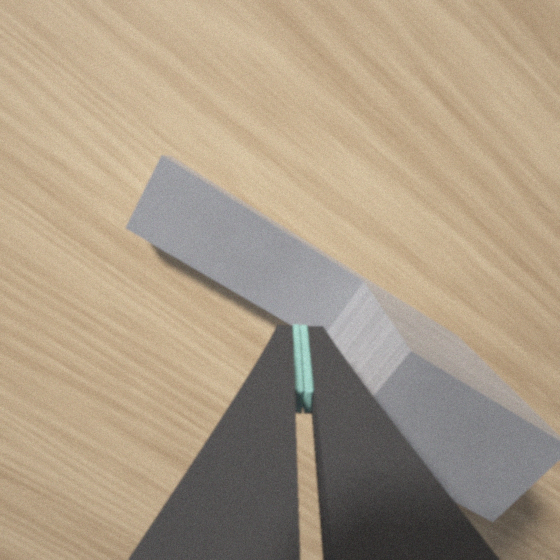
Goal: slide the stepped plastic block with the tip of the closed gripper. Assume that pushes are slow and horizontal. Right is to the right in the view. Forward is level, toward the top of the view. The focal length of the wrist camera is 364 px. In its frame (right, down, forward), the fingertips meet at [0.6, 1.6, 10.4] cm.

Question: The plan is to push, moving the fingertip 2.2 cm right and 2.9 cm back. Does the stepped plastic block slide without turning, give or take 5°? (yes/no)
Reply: no
